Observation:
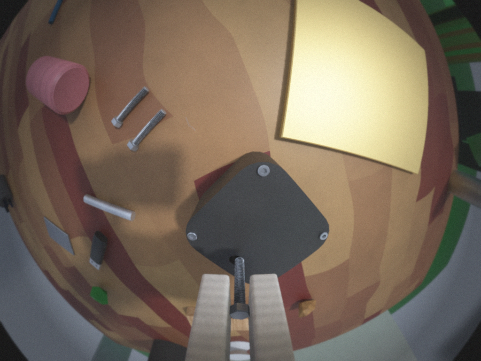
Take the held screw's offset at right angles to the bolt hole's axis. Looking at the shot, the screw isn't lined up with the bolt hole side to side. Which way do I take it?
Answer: Left

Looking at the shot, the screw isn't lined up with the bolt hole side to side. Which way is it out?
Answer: Right

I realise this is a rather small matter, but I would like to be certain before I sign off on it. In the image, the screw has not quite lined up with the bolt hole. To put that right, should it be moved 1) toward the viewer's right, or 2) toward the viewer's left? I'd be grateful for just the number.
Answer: 2

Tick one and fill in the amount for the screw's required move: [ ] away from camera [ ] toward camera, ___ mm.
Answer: Away from camera, 3.0 mm

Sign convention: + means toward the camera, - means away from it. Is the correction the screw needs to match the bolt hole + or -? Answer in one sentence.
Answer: The correction is -.
